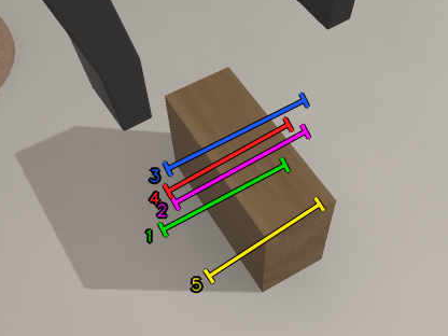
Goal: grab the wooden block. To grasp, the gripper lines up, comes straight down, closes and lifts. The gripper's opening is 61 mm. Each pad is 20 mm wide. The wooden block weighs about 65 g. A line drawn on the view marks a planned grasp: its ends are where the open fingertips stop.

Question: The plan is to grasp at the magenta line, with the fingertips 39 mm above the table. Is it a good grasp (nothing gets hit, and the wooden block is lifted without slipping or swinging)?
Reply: Yes
